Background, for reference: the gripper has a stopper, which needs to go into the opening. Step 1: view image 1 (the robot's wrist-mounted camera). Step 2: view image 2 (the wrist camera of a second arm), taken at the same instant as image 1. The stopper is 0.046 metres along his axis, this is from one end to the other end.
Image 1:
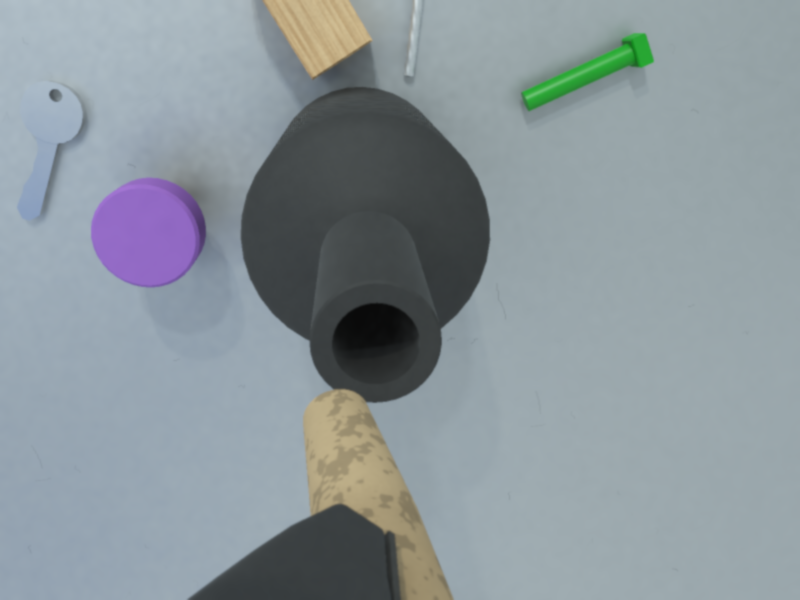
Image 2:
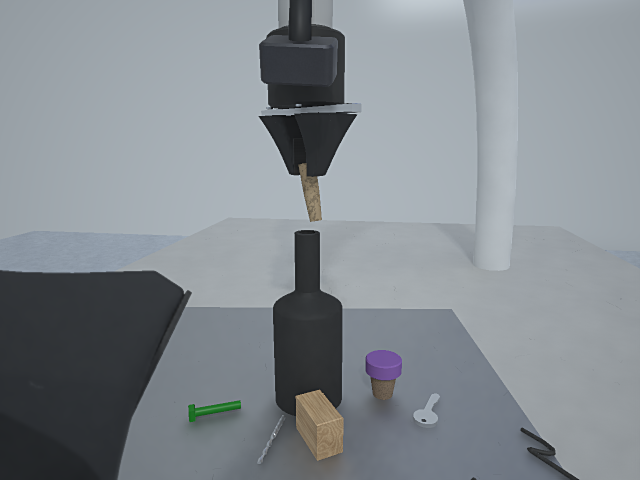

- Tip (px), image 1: [336, 417]
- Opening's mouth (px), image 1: [376, 344]
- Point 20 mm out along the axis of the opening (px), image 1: [381, 405]
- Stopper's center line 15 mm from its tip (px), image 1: [354, 484]
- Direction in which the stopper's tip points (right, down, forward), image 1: [-0.23, -0.43, 0.87]
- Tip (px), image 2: [315, 220]
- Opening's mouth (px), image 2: [307, 232]
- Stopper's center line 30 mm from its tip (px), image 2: [310, 183]
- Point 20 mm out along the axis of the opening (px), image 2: [306, 207]
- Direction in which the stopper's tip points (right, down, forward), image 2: [0.16, 0.98, 0.09]
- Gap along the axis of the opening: 7.8 mm
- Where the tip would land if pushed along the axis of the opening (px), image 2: [316, 230]
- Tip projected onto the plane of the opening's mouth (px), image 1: [337, 393]

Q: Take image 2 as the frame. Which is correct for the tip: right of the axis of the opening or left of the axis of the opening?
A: Right

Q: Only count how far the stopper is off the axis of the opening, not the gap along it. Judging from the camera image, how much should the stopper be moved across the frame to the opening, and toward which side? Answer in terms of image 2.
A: 7.2 mm toward the left

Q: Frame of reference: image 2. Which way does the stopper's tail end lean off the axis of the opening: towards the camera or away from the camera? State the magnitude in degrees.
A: Away, 8°

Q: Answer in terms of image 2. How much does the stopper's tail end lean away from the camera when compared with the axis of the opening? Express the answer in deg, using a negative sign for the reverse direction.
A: 8

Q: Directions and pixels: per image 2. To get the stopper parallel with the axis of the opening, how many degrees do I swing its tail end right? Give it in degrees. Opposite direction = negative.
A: 9

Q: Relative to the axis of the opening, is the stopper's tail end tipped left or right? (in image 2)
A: Left

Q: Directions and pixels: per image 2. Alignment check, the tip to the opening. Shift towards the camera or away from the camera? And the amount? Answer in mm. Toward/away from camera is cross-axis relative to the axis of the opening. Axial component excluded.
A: Towards, 7.2 mm

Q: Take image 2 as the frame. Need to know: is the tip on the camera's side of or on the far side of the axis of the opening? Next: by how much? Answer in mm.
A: Far side, 7.2 mm
